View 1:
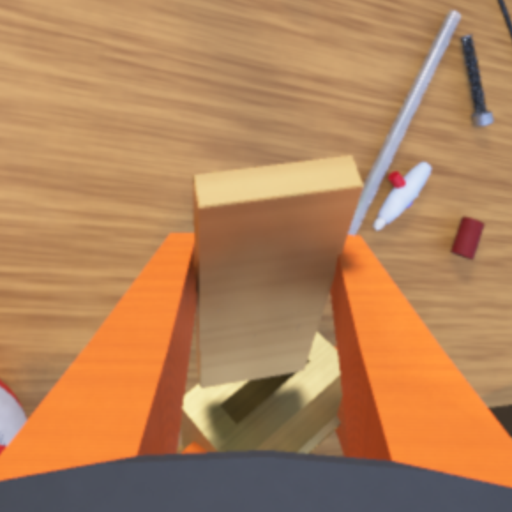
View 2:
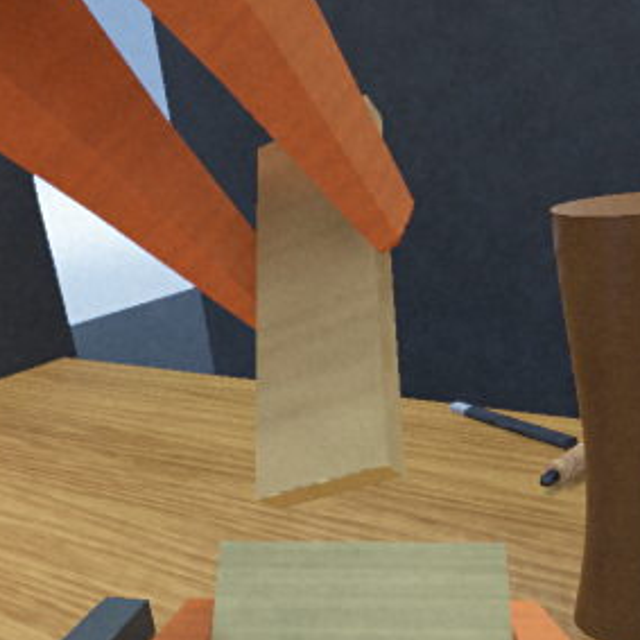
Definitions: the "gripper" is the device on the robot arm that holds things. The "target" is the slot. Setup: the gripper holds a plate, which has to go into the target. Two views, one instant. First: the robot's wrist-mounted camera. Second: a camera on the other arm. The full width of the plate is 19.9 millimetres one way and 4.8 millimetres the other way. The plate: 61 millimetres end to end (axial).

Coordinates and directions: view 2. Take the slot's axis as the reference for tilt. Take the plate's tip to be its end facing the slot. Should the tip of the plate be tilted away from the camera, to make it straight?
No
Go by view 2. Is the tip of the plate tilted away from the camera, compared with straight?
Yes
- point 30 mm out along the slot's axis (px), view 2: [362, 372]
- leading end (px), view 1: [250, 367]
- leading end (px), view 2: [328, 488]
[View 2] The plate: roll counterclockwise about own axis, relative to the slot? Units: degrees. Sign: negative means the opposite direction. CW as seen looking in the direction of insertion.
-30
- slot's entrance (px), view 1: [266, 382]
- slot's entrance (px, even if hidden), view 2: [361, 571]
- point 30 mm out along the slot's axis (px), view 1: [273, 303]
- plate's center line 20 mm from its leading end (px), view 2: [324, 355]
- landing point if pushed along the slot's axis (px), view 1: [248, 394]
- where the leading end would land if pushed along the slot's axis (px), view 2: [326, 572]
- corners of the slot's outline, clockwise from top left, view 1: [219, 404], [292, 343], [310, 361], [236, 424]
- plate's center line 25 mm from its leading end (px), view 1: [258, 310]
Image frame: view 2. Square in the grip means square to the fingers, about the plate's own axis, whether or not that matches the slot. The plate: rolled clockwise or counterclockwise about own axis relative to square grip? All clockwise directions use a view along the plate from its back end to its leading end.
counterclockwise
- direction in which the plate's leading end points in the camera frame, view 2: [0.03, 0.92, -0.38]
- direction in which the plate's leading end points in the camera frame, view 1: [-0.05, 0.63, 0.77]
